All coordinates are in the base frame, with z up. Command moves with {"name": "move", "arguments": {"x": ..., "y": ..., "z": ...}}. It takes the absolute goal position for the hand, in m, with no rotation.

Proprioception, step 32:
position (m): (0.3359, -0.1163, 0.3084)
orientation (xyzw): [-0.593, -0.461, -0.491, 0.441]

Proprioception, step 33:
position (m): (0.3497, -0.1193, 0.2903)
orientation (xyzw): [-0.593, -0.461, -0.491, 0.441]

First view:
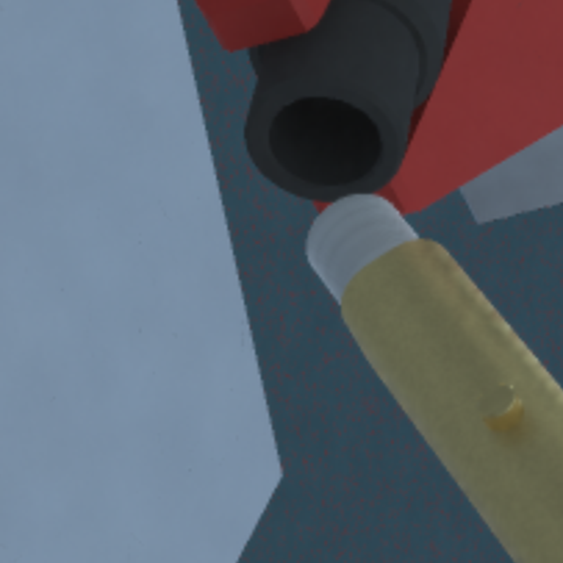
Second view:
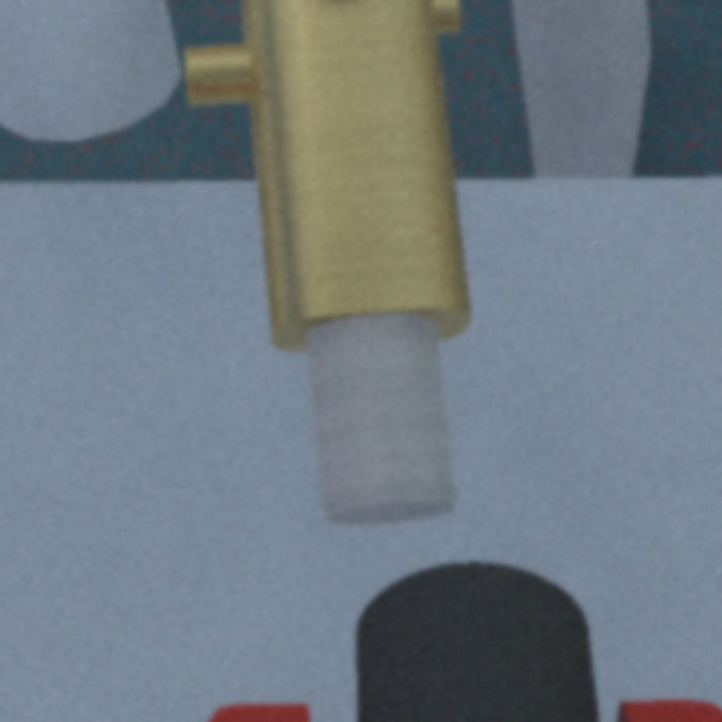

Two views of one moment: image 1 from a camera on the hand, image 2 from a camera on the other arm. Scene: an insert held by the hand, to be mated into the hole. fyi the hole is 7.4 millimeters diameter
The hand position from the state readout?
(0.3497, -0.1193, 0.2903)

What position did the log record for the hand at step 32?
(0.3359, -0.1163, 0.3084)
